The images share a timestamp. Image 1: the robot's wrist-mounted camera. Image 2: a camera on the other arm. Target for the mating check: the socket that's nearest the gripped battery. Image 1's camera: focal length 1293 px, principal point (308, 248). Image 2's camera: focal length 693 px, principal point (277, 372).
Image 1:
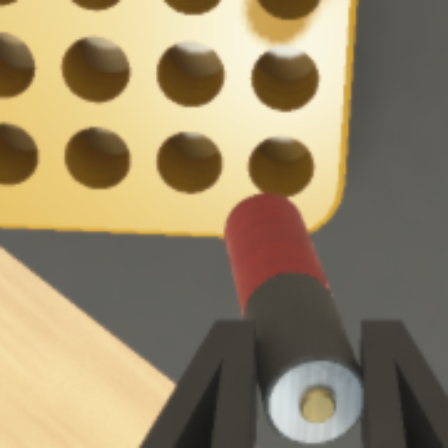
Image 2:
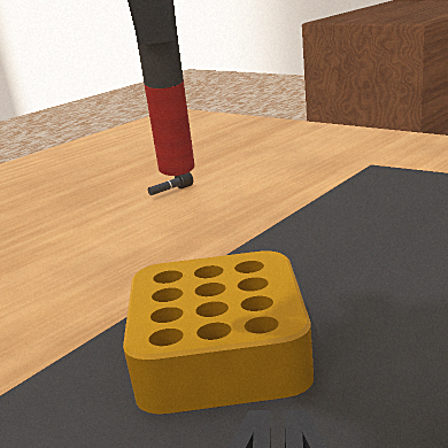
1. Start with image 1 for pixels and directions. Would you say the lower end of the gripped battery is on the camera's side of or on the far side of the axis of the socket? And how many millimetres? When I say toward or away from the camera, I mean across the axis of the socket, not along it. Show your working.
Image 1: tip at (264, 229), socket at (285, 79)
Image 2: tip at (176, 168), socket at (214, 330)
Let g be the gap along the axis, d the offset away from image 1's camera, and s the offset to the right in image 1
s ≈ -1.6 mm
In image 1 it looks 19.5 mm out along the axis: 0.3 g + 0.95 d + 0.01 s = 19.5
In image 2 it looks 47.7 mm out along the axis: 0.88 g + 0.02 d - 0.48 s = 47.7
Solving: g = 53.2 mm, d = 3.7 mm
So: Far side, 3.7 mm
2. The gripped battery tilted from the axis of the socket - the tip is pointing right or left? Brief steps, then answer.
Tip at (264, 229)
30 mm back along its center line: (296, 336)
If it were straight, that would be at (255, 340)
The difference has a component of 40.9 px right
At about 9.14 px/mm, that's 40.9 / 9.14 = 4.5 mm
Its rear end leans asin(4.5 / 30) = 9° that way, so its tip points left
So: Left
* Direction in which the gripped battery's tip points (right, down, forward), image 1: [-0.15, -0.41, 0.90]
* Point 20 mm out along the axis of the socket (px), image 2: (205, 275)
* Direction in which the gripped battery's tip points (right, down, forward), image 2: [0.04, 0.75, 0.66]
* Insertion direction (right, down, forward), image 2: [0.08, 0.84, 0.54]
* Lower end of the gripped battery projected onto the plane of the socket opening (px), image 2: (202, 329)
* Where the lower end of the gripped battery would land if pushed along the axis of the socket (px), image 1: (274, 100)
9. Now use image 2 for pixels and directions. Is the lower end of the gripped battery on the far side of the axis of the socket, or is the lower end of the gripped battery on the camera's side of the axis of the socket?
Far side
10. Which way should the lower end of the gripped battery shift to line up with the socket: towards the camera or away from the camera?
Towards
